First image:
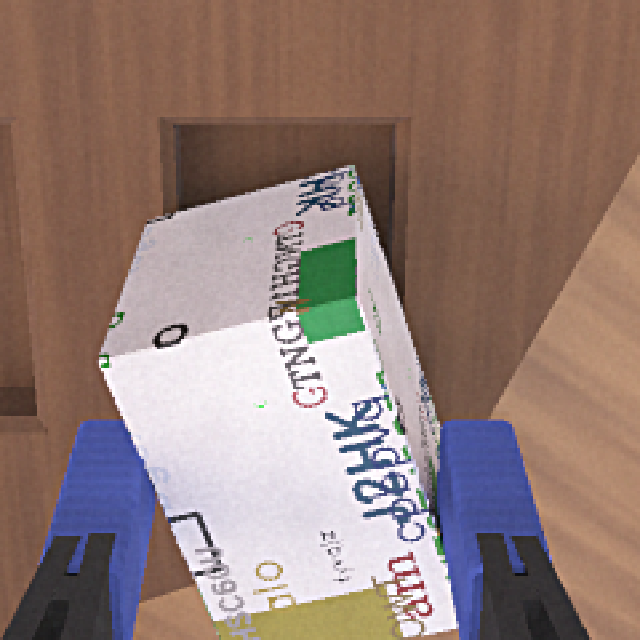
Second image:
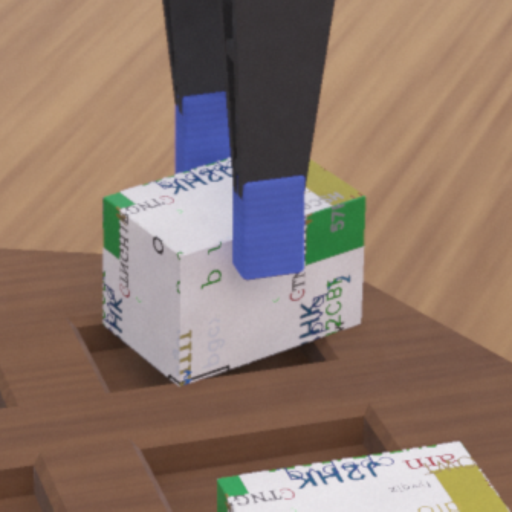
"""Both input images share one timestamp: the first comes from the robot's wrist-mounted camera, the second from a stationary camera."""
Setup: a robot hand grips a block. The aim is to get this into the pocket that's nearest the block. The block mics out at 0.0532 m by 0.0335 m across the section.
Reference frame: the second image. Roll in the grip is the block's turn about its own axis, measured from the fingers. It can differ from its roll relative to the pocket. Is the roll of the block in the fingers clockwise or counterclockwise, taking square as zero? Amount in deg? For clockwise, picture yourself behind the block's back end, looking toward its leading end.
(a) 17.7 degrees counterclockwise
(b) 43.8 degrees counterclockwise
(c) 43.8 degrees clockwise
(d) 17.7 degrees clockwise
a
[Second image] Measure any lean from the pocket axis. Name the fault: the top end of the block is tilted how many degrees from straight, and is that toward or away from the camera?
2.2 degrees toward the camera
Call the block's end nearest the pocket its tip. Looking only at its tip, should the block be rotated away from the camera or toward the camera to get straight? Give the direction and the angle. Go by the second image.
Toward the camera, 2.2°
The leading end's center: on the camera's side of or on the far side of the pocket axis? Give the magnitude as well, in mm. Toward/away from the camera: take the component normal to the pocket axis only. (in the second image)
5.0 mm to the far side
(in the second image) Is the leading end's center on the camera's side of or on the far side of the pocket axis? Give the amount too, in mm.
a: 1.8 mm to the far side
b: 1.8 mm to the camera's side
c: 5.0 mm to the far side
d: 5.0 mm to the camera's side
c
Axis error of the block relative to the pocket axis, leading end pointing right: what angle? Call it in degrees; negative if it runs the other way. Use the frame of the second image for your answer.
-0.8
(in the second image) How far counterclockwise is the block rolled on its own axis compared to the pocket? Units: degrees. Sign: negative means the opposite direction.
17.7
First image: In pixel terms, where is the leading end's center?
x=301, y=334
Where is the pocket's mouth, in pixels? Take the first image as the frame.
x=285, y=283
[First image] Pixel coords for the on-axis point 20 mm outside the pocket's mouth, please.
x=284, y=361
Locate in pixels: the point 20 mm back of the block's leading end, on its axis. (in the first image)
x=296, y=417
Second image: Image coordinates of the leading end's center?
x=231, y=324
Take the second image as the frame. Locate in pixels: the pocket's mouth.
x=200, y=338
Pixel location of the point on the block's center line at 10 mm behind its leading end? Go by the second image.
x=232, y=289
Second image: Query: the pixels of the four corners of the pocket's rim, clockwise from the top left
x=76, y=320, x=284, y=291, x=328, y=356, x=111, y=388
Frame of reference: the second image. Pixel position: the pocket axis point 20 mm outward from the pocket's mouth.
x=200, y=265
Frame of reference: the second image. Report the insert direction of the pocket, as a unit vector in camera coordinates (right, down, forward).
[0.03, 0.91, 0.41]
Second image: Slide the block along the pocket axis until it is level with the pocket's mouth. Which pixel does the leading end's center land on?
x=231, y=328
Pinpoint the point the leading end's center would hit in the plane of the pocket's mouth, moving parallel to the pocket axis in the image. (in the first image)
x=301, y=330
